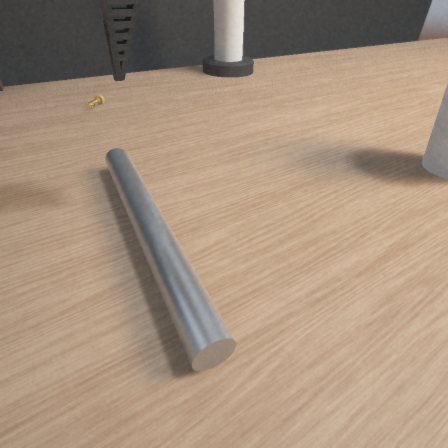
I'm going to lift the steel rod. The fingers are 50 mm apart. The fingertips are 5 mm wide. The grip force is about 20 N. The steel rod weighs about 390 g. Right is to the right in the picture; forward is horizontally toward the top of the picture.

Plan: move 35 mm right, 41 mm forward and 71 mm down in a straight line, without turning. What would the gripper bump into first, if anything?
The steel rod
